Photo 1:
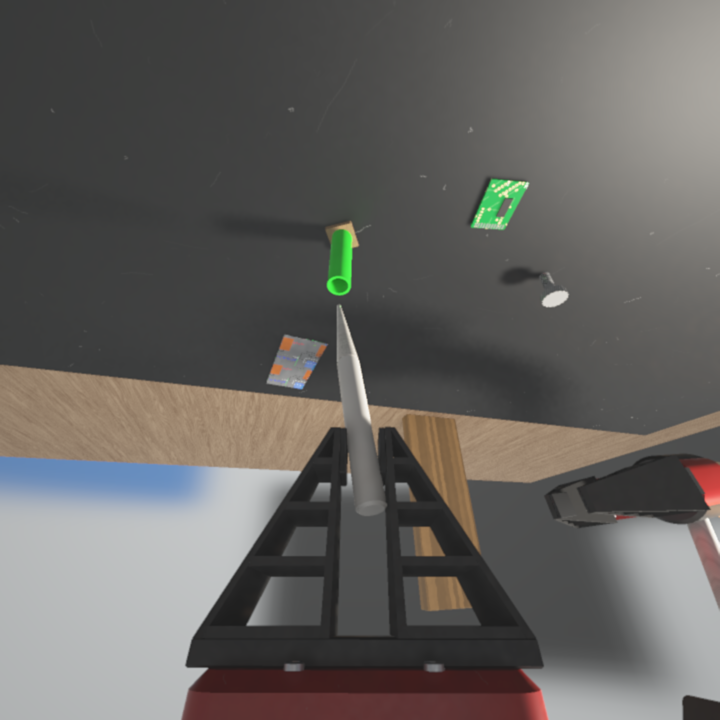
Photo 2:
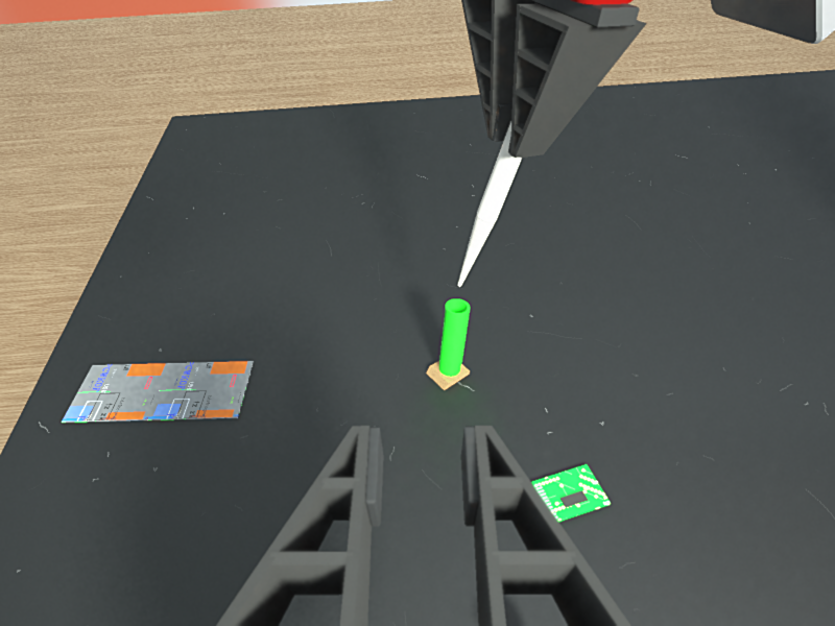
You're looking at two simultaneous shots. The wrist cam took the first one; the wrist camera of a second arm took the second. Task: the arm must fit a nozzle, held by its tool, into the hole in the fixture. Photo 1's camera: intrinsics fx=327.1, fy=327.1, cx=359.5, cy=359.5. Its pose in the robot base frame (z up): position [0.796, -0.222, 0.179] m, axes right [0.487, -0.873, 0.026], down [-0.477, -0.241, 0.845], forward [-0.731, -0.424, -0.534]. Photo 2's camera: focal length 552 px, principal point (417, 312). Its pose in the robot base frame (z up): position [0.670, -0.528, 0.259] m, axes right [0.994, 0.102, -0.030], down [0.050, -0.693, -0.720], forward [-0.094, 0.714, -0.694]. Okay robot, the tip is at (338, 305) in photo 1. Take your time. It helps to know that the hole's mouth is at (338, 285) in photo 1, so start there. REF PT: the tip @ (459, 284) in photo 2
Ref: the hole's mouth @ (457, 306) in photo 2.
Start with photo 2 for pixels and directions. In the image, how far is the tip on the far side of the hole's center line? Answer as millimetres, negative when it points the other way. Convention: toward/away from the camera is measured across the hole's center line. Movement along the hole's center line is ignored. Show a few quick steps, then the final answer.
Photo 2: tip at (459, 284), hole at (457, 306)
Photo 1: tip at (338, 305), hole at (338, 285)
Let g be the gap along the axis, d the offset away from photo 2's camera, and s the offset to the right in photo 2
s ≈ -0.5 mm
In photo 2 it looks 12.7 mm out along the axis: 0.78 g + 0.63 d = 12.7
In photo 1 it looks 0.7 mm across the axis (right is positive): -0.9 d + 0.43 s = 0.7
Solving: g = 17.1 mm, d = -1.0 mm
Answer: -1.0

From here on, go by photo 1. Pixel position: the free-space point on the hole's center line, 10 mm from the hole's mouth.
(338, 296)

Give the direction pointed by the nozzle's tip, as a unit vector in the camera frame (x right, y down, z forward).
[-0.14, -0.69, 0.71]

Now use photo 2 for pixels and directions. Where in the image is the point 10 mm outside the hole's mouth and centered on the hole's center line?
(459, 293)

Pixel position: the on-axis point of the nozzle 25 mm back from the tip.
(472, 251)

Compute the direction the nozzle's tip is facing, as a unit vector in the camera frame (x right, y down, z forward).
[-0.23, 0.69, 0.68]

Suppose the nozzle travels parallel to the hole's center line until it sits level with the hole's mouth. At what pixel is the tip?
(456, 307)

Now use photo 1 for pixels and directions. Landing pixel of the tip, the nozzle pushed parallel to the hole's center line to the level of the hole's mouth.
(339, 287)

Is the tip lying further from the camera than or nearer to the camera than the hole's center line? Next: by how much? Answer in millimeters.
further, 0.9 mm
